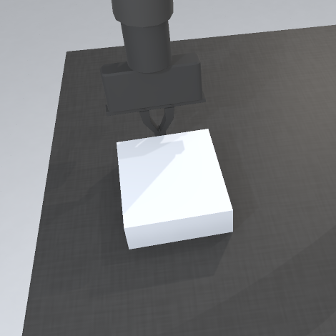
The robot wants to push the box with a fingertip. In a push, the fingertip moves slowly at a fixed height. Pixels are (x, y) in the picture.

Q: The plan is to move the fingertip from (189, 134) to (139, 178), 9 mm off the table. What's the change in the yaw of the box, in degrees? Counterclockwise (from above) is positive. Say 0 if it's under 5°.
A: 25
